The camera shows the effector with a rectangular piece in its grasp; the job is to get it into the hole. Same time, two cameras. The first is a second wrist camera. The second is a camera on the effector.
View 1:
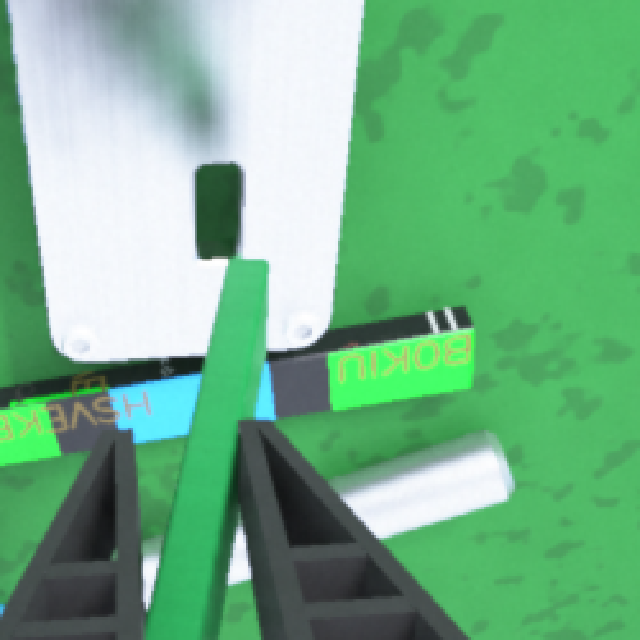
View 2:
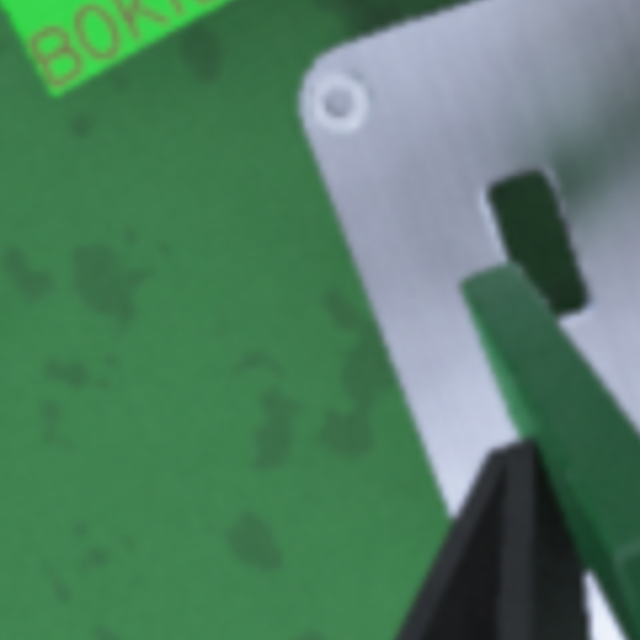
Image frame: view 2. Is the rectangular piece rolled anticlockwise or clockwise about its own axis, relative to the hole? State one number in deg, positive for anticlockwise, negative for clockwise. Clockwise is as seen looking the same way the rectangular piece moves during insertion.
1
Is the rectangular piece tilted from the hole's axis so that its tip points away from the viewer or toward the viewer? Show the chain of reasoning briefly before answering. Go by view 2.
Tip at [512, 342]
50 mm back along its center line: [623, 525]
If it were straight, that would be at [472, 565]
The difference has a component of 58.6 px toward the viewer
At about 12.79 px/mm, that's 58.6 / 12.79 = 4.6 mm
Its rear end leans asin(4.6 / 50) = 5° that way, so its tip points away from the viewer
Answer: Away
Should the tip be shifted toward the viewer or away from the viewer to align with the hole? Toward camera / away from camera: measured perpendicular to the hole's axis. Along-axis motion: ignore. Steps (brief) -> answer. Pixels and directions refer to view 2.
View 2: tip at [512, 342], hole at [537, 249]
View 1: tip at [248, 304], hole at [218, 215]
Let g be the gap along the axis, d the offset away from view 2's camera, and s the offset to the right in view 2
s ≈ -0.9 mm
In view 2 it looks 9.5 mm out along the axis: 0.27 g + 0.96 d + 0.01 s = 9.5
In view 1 it looks 13.1 mm out along the axis: 0.52 g - 0.68 d - 0.52 s = 13.1
Solving: g = 27.2 mm, d = 2.2 mm
Answer: Toward
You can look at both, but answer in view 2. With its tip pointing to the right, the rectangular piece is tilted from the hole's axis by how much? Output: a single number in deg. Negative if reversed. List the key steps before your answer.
Tip at [512, 342]
50 mm back along its center line: [623, 525]
If it were straight, that would be at [472, 565]
The difference has a component of 142.0 px to the right
At about 14.14 px/mm, that's 142.0 / 14.14 = 10.0 mm
Its rear end leans asin(10.0 / 50) = 12° that way, so its tip points to the left
Answer: -12
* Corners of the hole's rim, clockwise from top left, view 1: [194, 167], [242, 164], [239, 260], [195, 263]
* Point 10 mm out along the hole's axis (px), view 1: [223, 249]
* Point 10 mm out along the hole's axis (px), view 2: [533, 273]
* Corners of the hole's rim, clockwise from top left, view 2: [480, 186], [545, 166], [593, 310], [530, 329]
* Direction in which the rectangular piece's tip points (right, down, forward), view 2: [-0.15, -0.37, 0.92]
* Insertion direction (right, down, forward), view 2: [0.06, -0.43, 0.90]
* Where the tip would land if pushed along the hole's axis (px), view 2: [526, 266]
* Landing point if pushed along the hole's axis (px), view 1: [229, 206]
